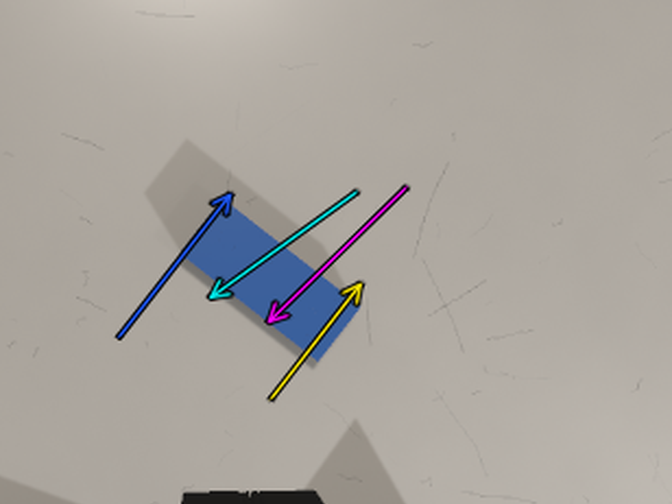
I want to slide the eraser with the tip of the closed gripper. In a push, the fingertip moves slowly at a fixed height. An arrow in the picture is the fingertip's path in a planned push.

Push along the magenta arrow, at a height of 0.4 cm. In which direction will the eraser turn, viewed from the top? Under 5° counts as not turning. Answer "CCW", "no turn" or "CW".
CW
